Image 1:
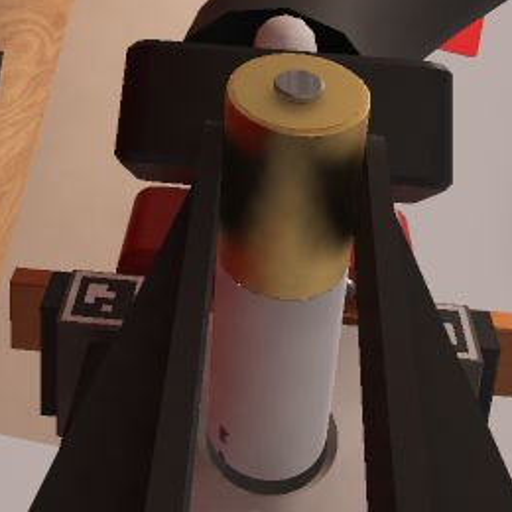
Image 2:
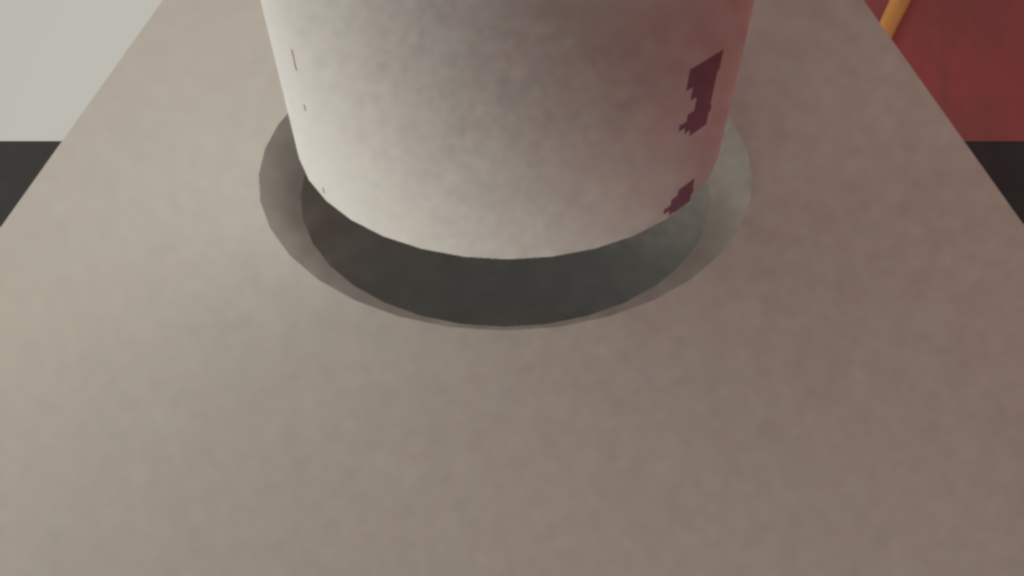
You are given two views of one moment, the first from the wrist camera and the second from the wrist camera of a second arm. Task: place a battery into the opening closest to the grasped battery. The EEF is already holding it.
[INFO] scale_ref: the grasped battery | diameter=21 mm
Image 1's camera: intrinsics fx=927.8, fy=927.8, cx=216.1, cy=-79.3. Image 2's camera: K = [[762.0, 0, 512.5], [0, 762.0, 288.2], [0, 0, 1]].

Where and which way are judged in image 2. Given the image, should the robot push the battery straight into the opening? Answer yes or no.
Yes. It's lined up and straight, so slide it straight in.
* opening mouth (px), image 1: (267, 429)
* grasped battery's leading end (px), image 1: (266, 425)
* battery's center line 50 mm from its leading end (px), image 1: (287, 199)
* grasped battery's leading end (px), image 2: (508, 122)
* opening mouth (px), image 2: (505, 149)
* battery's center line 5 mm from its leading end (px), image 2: (508, 29)
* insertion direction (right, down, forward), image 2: [0.00, 0.70, 0.72]
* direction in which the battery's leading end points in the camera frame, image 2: [0.00, 0.70, 0.72]
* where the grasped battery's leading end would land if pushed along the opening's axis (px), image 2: (508, 146)
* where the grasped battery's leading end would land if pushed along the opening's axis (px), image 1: (266, 430)

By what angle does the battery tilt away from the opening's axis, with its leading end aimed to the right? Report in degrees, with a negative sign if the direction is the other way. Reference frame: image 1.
0.0

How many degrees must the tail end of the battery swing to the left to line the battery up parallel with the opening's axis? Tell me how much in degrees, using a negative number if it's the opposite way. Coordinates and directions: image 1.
0.0
